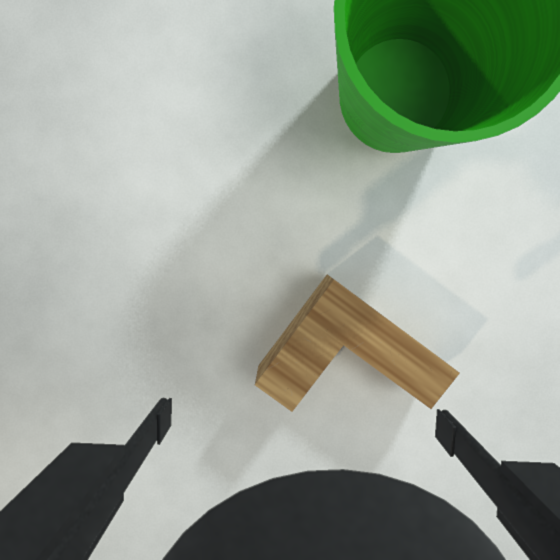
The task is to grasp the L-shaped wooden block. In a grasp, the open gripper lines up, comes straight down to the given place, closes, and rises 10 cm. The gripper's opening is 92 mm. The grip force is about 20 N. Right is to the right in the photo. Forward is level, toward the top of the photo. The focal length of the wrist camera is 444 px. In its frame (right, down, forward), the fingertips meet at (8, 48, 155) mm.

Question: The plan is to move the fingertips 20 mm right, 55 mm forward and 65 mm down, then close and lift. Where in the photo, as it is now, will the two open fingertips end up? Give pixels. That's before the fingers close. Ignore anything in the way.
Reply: (243, 249) and (433, 257)

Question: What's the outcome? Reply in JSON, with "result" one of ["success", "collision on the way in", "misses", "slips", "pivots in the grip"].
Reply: {"result": "misses"}

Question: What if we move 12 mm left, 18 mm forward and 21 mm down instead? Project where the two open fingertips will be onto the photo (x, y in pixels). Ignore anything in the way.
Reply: (154, 346) and (389, 355)

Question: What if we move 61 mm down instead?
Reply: (203, 363) and (392, 371)

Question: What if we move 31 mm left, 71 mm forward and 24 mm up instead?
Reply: (36, 200) and (362, 214)

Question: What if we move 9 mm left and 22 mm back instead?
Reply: (147, 471) and (407, 482)
